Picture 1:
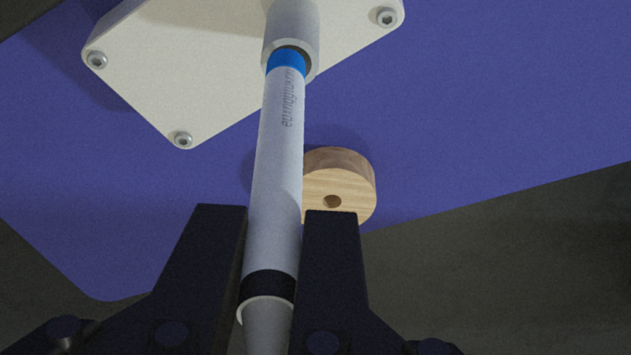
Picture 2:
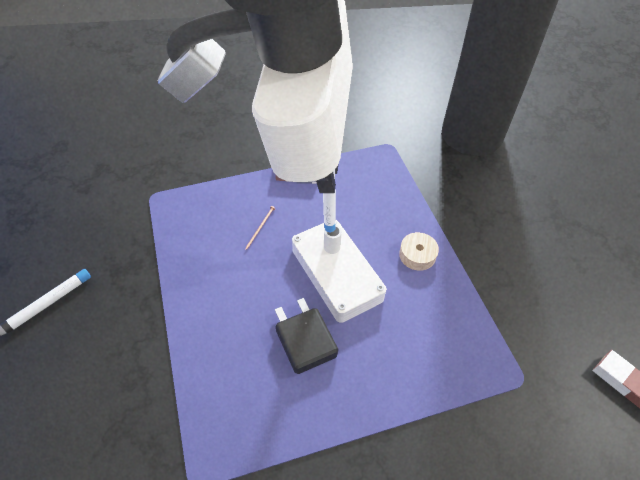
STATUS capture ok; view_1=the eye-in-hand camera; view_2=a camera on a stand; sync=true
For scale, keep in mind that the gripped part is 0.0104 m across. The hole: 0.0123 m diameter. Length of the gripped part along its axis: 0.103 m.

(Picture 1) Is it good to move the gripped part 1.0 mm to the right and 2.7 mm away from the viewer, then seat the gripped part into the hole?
No. Tilt the gripped part's tail end 3 degrees away from the viewer, pivoting on its leading end. Then make that move, and slide it straight in.

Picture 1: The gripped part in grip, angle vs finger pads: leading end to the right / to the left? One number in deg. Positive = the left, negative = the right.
4
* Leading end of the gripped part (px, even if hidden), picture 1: (286, 64)
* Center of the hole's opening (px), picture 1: (289, 63)
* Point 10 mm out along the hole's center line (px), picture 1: (288, 84)
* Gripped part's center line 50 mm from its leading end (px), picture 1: (277, 184)
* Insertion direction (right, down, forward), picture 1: [0.01, -0.68, 0.74]
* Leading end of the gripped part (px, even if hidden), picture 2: (329, 228)
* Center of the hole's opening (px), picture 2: (332, 231)
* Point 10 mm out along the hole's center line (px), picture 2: (333, 224)
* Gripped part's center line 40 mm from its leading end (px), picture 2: (329, 199)
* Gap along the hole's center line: 4.4 mm
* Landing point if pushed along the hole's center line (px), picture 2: (329, 231)
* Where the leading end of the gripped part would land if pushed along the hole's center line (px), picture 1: (286, 55)

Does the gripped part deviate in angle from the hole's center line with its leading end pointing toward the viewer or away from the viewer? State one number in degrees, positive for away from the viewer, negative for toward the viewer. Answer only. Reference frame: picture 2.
-1
